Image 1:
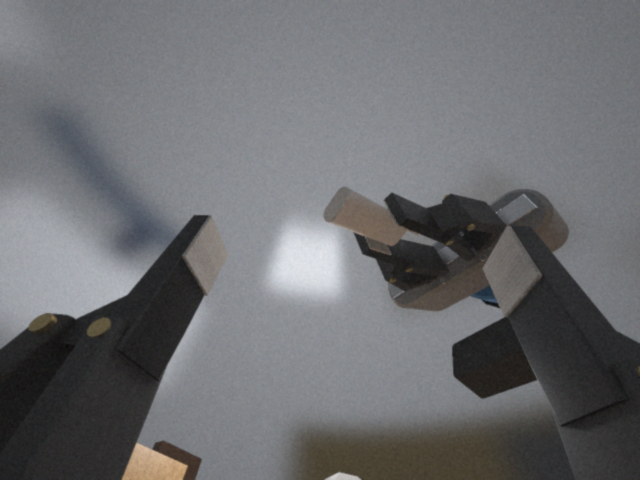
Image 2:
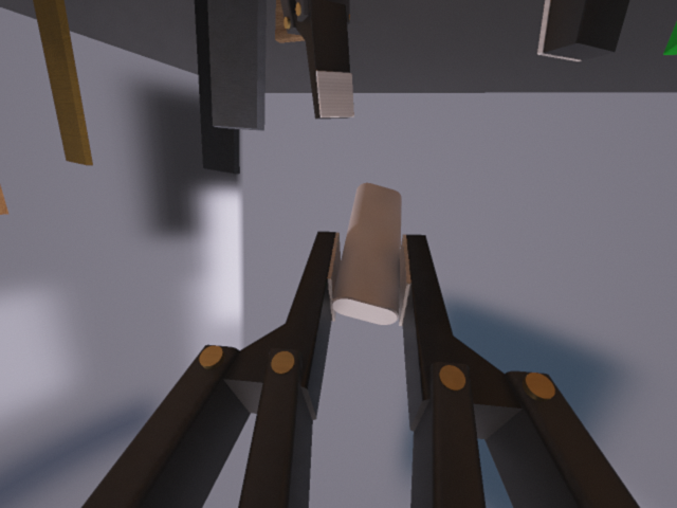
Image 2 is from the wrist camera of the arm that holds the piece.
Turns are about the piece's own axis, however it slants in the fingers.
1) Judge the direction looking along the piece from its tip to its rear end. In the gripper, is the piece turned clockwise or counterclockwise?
Counterclockwise
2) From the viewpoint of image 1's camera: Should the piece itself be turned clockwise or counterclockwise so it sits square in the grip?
Clockwise
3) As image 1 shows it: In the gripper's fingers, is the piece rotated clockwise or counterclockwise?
Counterclockwise
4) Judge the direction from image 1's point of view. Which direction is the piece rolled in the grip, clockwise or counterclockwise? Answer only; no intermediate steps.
Counterclockwise
